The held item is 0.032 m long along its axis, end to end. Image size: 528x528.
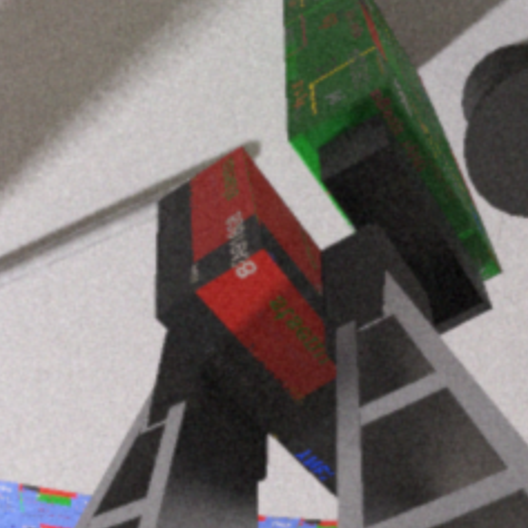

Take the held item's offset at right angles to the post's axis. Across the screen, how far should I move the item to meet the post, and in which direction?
23.0 mm to the right
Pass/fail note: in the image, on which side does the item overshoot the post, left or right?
Left
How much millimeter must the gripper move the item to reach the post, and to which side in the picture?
23.0 mm to the right
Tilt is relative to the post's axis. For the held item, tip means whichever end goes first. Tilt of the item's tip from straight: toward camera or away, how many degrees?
Away, 3°
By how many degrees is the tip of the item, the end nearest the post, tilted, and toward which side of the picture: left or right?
7° to the left
